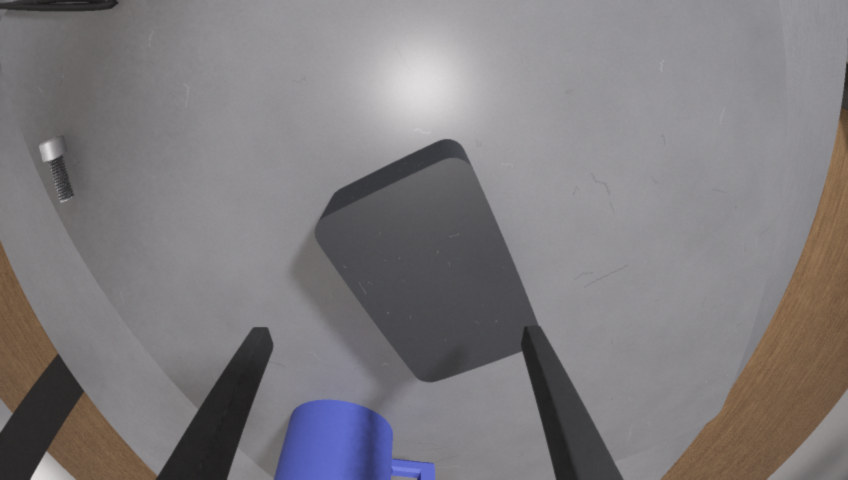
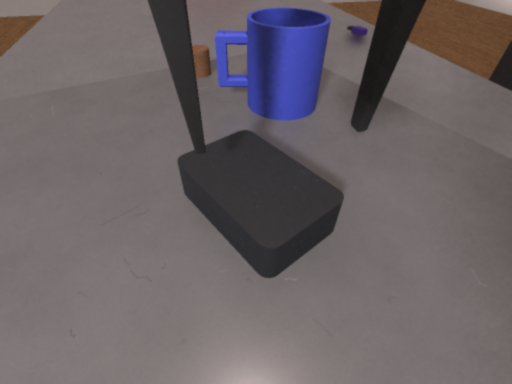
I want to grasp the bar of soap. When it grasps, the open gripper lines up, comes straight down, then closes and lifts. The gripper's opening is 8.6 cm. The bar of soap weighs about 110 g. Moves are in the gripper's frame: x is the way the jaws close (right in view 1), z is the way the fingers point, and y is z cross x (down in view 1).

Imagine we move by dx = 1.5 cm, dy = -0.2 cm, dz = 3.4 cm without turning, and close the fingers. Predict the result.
It's held firmly, and lifts cleanly.

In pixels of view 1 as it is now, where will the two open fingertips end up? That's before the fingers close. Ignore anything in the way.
(330, 277) and (541, 273)
